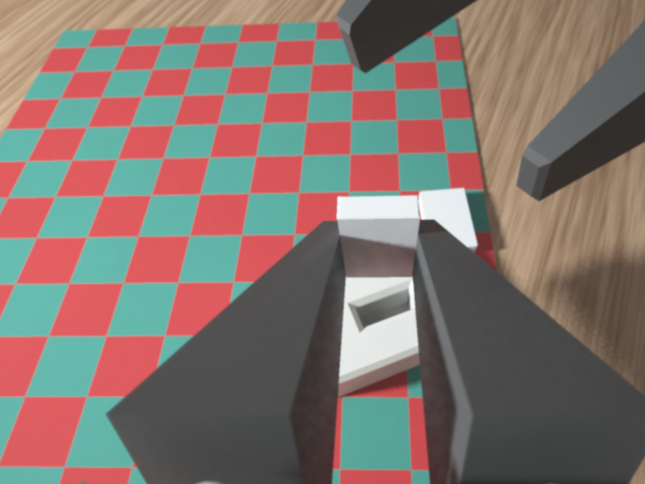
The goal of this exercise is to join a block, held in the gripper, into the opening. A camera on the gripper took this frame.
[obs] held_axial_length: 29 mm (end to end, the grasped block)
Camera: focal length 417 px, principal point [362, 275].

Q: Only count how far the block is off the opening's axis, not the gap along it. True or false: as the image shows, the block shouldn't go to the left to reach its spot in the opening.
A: True

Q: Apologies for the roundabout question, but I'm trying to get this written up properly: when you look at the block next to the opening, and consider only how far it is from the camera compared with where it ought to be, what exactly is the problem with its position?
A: It's too far from the camera

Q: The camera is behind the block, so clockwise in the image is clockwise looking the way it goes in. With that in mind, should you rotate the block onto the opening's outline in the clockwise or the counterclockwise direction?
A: Rotate it in the counterclockwise direction.
